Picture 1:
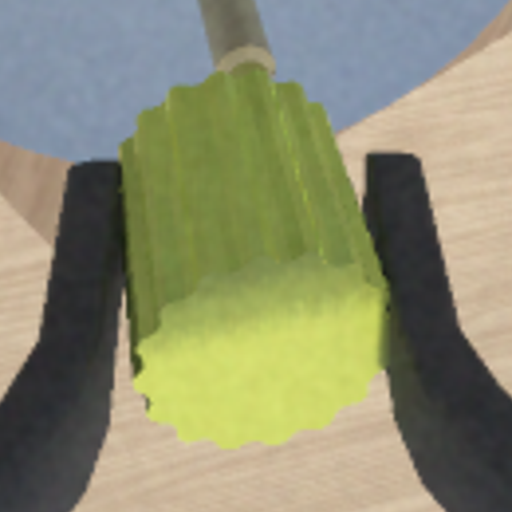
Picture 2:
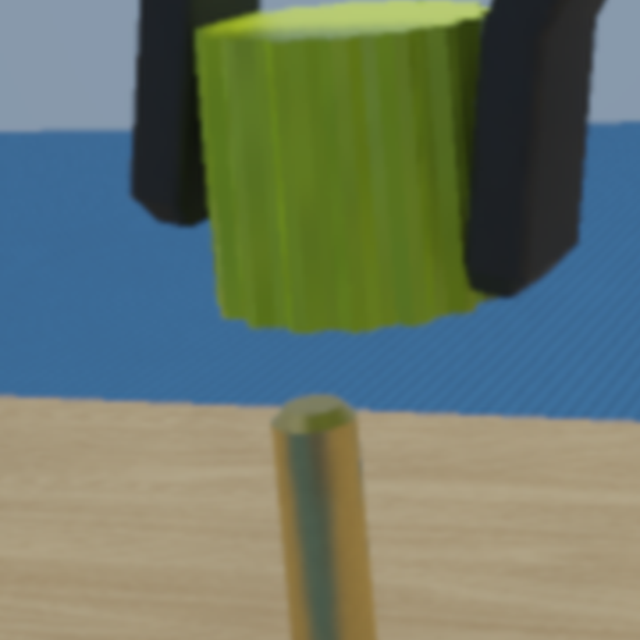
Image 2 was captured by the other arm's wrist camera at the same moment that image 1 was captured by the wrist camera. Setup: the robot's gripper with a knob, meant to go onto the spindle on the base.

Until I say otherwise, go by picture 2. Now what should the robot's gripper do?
Move the knob 4 mm left. Then guide it straight on.
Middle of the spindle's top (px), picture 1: [247, 78]
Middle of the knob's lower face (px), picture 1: [226, 159]
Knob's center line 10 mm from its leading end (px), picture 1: [245, 249]
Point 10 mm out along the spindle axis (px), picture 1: [269, 152]
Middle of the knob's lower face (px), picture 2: [364, 292]
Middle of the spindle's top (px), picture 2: [312, 404]
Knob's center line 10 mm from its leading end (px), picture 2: [354, 152]
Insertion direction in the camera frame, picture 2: [0.09, 0.99, 0.07]
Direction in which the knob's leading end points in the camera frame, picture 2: [0.07, 1.00, 0.06]
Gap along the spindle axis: 7 mm
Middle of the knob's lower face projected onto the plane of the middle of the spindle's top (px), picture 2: [374, 396]
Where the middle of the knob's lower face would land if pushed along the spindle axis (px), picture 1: [213, 103]
